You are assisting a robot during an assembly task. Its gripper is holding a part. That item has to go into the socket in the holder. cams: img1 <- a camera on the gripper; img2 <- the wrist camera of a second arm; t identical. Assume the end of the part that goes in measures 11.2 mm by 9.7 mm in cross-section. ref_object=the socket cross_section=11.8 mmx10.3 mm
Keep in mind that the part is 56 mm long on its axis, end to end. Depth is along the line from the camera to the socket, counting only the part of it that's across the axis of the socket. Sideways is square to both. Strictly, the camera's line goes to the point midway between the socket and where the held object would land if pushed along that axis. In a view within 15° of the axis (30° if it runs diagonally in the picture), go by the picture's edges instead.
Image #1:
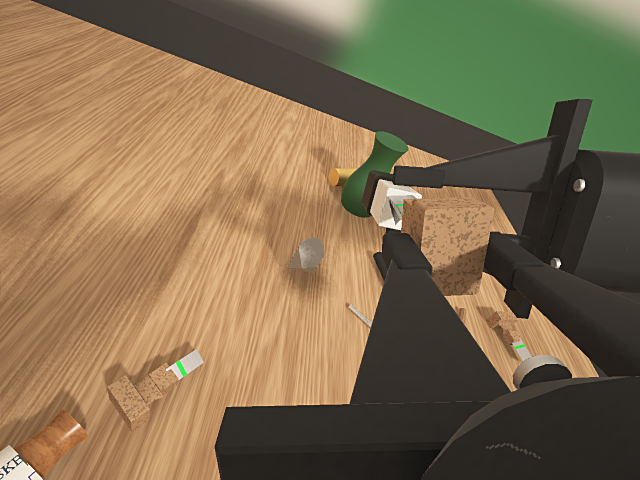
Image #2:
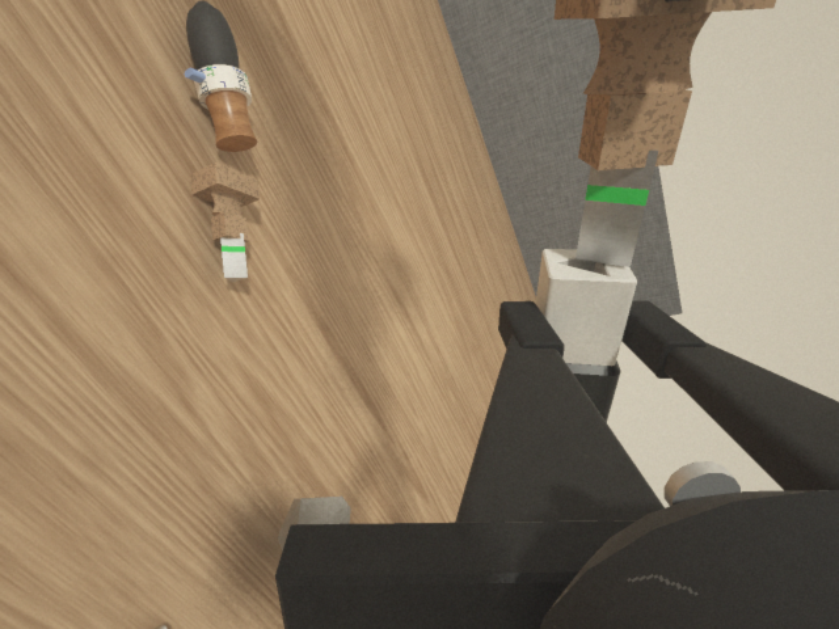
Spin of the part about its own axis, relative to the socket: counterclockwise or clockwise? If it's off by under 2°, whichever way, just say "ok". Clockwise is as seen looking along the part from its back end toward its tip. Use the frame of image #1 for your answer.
counterclockwise
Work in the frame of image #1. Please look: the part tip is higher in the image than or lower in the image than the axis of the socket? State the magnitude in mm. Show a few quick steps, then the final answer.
Tip at (399, 202), socket at (399, 210)
Gap along the axis ≈ 0.9 mm
Pushed straight in, it lands at (398, 201)
Its miss has a component of 8.8 px up in the image
Scale that way ≈ 2.2 px/mm
Offset = 8.8 / 2.2 = 4.0 mm
Answer: 4.0 mm higher
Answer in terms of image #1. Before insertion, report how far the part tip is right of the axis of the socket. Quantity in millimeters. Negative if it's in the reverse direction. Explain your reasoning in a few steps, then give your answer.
Tip at (399, 202), socket at (399, 210)
Gap along the axis ≈ 0.9 mm
Pushed straight in, it lands at (398, 201)
Its miss has a component of 1.7 px left
Scale that way ≈ 2.25 px/mm
Offset = 1.7 / 2.25 = 0.8 mm
Answer: -0.8
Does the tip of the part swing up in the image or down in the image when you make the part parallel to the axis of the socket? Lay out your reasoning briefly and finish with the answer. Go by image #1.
Tip at (399, 202)
50 mm back along its center line: (445, 246)
If it were straight, that would be at (439, 242)
The difference has a component of 4.9 px down in the image
At about 3.14 px/mm, that's 4.9 / 3.14 = 1.6 mm
Its back end leans asin(1.6 / 50) = 2° that way, so its tip points up in the image
Answer: down
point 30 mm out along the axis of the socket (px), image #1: (419, 232)
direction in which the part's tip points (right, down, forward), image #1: [-0.06, -0.37, 0.93]
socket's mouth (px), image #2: (586, 263)
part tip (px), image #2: (603, 257)
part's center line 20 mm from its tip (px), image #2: (622, 165)
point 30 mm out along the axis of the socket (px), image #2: (615, 115)
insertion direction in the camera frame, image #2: [0.02, 0.85, 0.52]
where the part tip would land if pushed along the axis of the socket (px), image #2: (603, 260)
